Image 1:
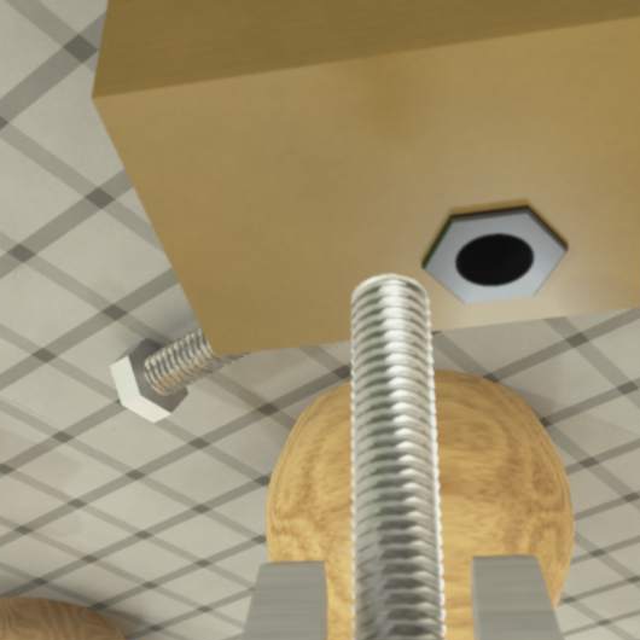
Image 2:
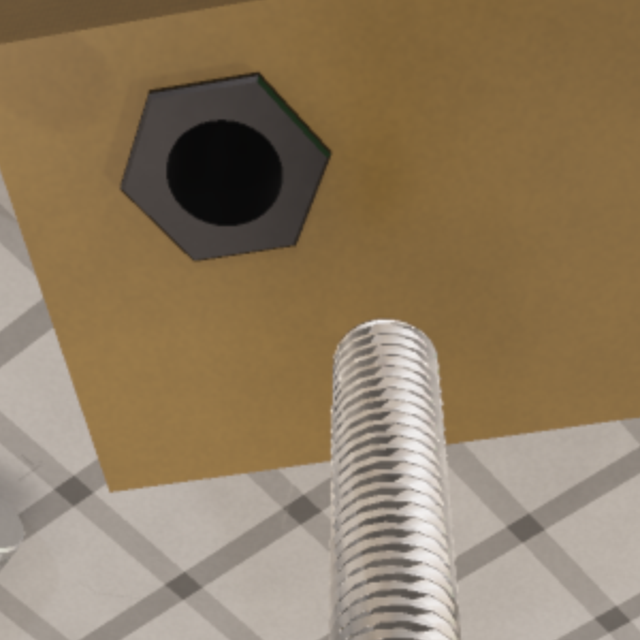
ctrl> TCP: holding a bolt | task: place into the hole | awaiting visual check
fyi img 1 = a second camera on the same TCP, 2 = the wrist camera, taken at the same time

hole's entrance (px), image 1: (494, 260)
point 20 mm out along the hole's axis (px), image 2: (210, 280)
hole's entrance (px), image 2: (224, 174)
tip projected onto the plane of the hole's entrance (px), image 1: (387, 205)
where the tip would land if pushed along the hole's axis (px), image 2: (382, 275)
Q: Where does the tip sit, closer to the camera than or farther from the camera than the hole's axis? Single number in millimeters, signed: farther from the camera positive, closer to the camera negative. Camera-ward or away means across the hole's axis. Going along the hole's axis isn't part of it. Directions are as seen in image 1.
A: -13
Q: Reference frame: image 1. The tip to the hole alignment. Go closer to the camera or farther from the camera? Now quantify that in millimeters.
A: farther, 13 mm
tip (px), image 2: (385, 360)
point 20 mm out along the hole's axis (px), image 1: (505, 375)
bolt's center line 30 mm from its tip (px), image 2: (392, 570)
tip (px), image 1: (390, 296)
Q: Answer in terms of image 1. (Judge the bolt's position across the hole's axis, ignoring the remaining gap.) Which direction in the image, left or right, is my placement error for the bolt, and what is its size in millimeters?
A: Left, 14 mm
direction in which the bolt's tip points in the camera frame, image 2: [-0.01, -0.62, 0.78]
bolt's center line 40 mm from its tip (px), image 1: (397, 585)
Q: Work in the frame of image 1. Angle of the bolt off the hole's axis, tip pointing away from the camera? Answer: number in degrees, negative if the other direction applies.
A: 0
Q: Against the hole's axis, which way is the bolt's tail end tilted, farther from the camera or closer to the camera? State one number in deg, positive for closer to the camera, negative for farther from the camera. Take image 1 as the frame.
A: 0
